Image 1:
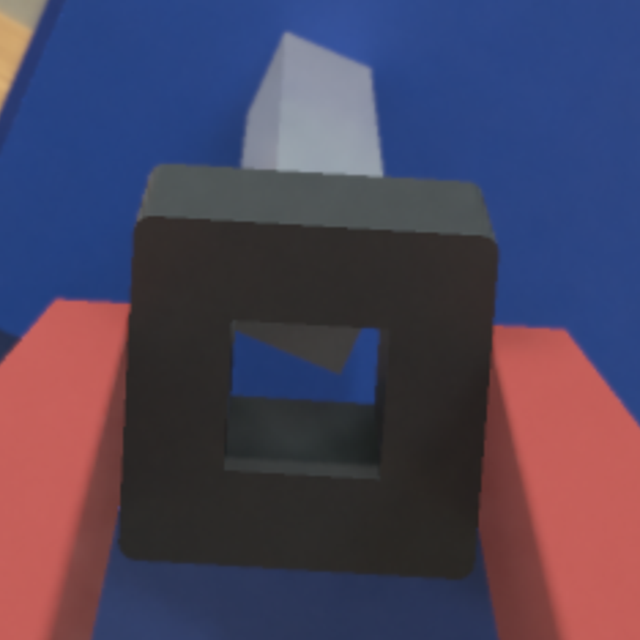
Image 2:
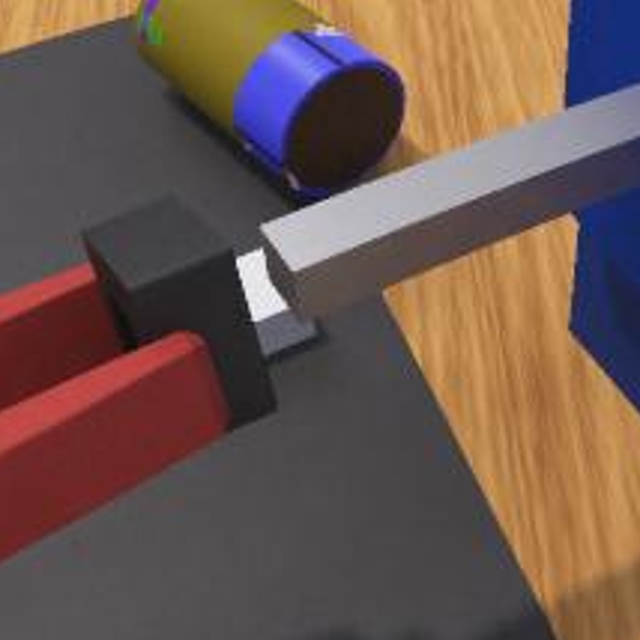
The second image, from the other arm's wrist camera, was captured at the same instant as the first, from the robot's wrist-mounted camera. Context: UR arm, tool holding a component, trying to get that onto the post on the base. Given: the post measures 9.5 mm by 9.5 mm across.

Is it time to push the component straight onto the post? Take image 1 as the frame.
Not yet. Roll the component 20 degrees clockwise, as seen from its tail end. Then push it straight on.
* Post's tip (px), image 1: (307, 293)
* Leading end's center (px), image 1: (307, 331)
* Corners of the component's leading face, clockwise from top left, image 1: (150, 161), (483, 181), (459, 496), (134, 477)
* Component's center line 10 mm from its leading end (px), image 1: (306, 384)
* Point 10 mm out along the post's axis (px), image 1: (306, 343)
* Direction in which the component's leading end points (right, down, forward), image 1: [0.01, -0.16, 0.99]
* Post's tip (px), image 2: (280, 275)
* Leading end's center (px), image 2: (224, 299)
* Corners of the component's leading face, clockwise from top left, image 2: (171, 191), (232, 246), (280, 413), (217, 343)
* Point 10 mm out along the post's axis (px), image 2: (207, 306)
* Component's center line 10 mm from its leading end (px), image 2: (150, 330)
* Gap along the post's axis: 7.7 mm
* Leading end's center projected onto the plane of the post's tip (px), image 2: (280, 275)
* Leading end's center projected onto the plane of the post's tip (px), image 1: (307, 293)

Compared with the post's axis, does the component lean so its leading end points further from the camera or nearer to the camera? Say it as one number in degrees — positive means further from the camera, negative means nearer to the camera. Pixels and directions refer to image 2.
0

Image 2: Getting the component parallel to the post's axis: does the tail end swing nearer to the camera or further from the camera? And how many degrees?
0 degrees
